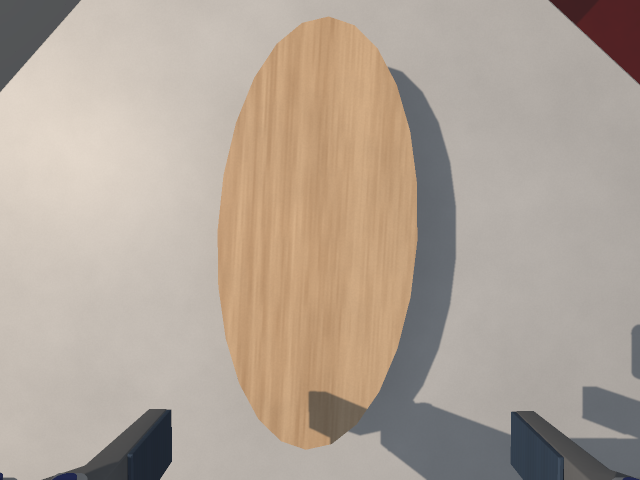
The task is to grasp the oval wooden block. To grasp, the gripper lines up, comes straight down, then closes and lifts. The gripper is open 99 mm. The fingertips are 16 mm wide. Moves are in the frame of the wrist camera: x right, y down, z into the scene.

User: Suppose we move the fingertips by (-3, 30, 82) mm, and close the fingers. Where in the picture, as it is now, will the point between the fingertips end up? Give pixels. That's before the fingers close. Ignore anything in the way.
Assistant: (326, 418)

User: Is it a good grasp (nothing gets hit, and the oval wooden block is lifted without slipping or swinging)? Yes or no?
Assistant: No
